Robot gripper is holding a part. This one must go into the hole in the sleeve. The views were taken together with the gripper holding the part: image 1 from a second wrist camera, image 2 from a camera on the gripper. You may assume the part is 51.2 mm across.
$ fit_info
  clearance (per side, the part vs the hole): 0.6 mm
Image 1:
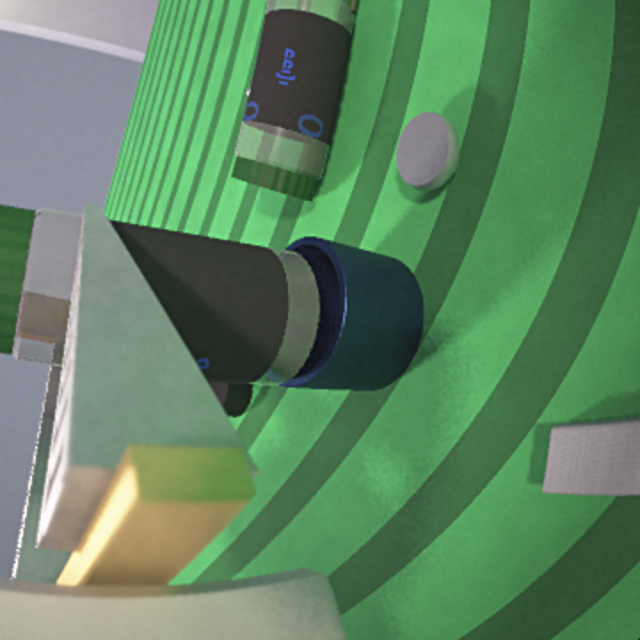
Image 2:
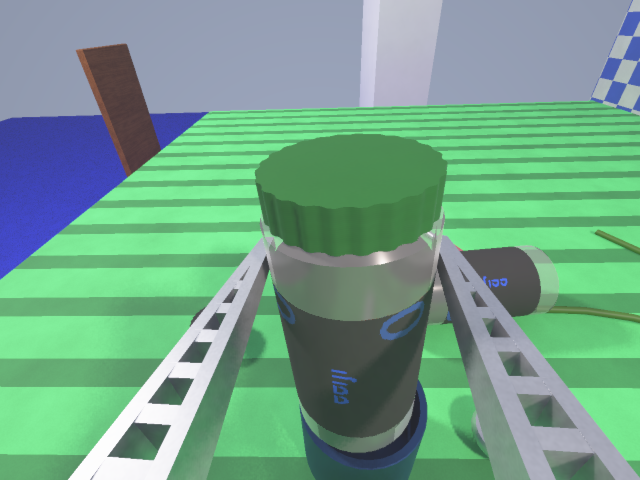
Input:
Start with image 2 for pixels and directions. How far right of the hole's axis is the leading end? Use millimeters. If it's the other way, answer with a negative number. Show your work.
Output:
Leading end at (355, 391), hole at (362, 396)
Gap along the axis ≈ 4.8 mm
Pushed straight in, it lands at (354, 397)
Its miss has a component of 7.3 px left
Scale that way ≈ 2.18 px/mm
Offset = 7.3 / 2.18 = 3.3 mm
=> -3.3
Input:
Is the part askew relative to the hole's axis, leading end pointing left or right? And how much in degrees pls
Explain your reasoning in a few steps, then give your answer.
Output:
Leading end at (355, 391)
50 mm back along its center line: (352, 317)
If it were straight, that would be at (359, 317)
The difference has a component of 6.7 px left
At about 2.75 px/mm, that's 6.7 / 2.75 = 2.4 mm
Its back end leans asin(2.4 / 50) = 3° that way, so its leading end points right
=> right, 3 degrees
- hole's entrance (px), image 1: (295, 311)
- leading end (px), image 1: (282, 318)
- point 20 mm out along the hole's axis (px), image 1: (252, 303)
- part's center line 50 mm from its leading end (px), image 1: (161, 303)
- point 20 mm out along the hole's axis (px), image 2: (364, 371)
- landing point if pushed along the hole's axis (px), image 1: (292, 319)
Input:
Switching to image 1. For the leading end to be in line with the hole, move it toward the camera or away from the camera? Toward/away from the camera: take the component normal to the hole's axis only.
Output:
toward
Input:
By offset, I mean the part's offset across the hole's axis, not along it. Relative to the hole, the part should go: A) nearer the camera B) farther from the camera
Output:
A
